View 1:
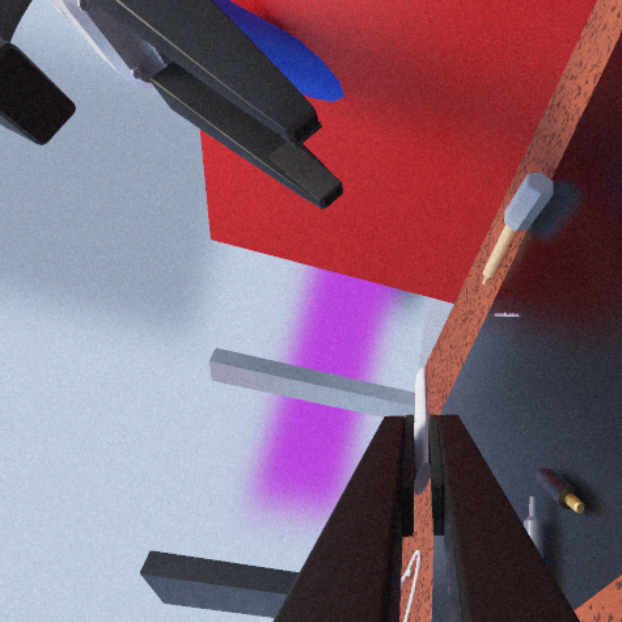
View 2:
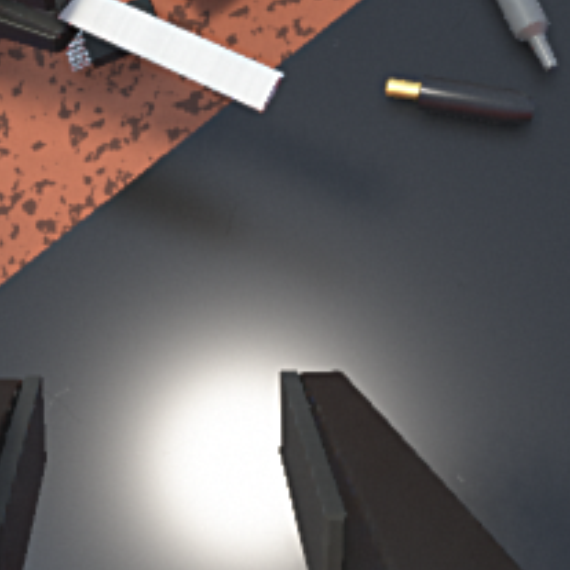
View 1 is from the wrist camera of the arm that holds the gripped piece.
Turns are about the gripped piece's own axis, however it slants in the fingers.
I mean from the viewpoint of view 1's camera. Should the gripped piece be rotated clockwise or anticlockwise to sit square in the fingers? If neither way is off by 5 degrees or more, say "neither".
anticlockwise
